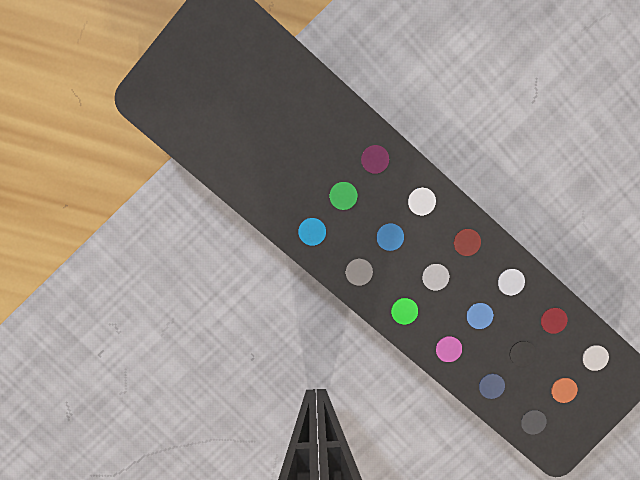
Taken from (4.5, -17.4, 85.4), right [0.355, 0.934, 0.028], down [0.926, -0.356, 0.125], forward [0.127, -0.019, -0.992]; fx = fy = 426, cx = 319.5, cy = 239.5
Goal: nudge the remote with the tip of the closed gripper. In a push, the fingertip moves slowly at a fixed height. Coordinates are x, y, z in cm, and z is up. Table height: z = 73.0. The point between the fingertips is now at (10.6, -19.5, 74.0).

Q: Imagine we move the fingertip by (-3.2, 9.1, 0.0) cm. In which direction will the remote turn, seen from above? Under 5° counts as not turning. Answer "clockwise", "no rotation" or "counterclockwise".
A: counterclockwise
